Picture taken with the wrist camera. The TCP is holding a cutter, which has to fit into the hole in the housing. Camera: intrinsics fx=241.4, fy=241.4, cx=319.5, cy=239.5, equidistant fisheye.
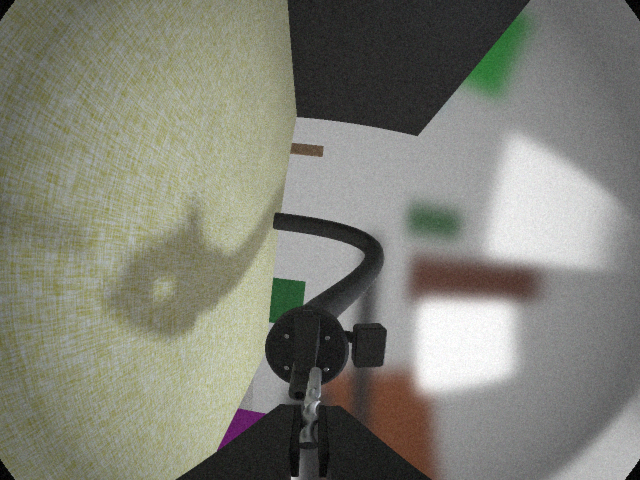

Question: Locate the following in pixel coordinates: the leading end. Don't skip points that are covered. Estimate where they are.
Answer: (315, 371)

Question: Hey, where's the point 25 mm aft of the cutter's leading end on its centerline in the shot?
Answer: (314, 387)

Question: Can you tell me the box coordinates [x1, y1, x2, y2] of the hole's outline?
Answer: [293, 391, 304, 399]

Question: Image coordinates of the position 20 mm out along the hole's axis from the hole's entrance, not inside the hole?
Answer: (297, 413)

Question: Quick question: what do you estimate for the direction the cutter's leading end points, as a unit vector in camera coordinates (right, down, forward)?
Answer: [0.02, 0.22, 0.97]

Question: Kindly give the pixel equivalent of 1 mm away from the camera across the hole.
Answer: 1.1

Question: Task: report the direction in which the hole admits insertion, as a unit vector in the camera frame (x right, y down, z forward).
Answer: [-0.02, 0.00, 1.00]

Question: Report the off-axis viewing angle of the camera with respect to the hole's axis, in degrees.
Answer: 37

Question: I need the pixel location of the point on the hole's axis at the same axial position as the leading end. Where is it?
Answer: (298, 405)

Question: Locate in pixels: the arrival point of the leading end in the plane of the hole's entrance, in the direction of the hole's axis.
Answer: (315, 363)

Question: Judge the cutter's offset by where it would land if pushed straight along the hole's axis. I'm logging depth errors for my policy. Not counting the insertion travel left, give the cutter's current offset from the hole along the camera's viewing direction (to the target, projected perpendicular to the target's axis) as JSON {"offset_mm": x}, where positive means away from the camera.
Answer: {"offset_mm": -27.4}

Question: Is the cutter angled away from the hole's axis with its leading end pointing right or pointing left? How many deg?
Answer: 3° right

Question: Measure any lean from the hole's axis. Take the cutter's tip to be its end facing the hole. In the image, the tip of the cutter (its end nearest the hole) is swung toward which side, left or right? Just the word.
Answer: right

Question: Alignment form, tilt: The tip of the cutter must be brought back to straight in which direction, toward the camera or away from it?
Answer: The tip must be brought back 12° toward the camera.
